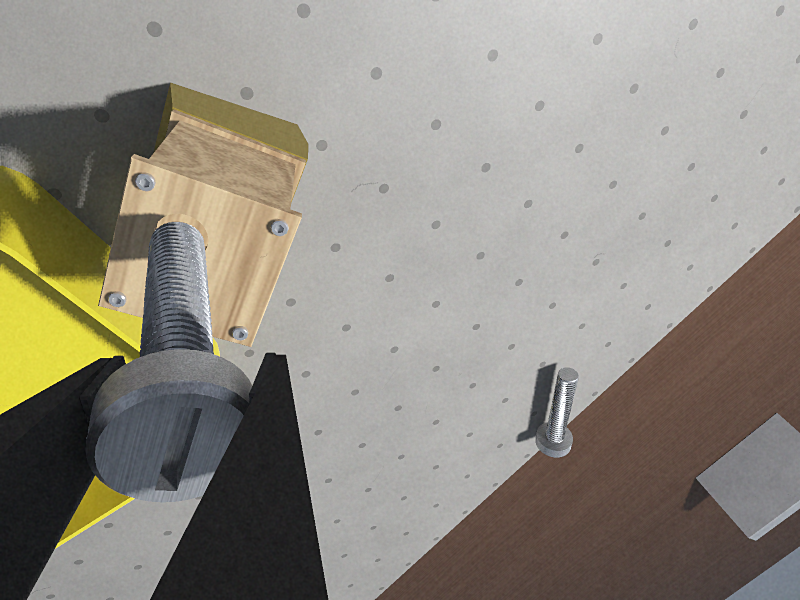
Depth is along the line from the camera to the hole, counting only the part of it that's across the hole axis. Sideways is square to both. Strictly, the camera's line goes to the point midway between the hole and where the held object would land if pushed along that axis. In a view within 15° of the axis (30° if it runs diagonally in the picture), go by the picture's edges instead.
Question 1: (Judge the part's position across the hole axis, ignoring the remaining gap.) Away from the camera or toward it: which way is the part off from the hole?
toward
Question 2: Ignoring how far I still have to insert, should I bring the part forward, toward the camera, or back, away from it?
I should bring it back.
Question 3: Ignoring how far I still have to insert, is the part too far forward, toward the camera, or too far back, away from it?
It's too far forward.
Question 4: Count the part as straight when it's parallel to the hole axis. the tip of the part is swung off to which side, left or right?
left
